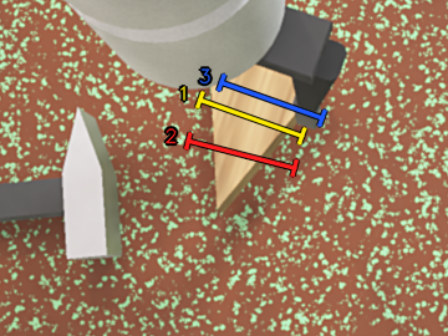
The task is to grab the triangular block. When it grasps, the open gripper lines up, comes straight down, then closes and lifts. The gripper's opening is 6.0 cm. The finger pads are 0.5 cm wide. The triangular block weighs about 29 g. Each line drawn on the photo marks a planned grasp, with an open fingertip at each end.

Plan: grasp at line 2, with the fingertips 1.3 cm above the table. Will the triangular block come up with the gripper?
Yes
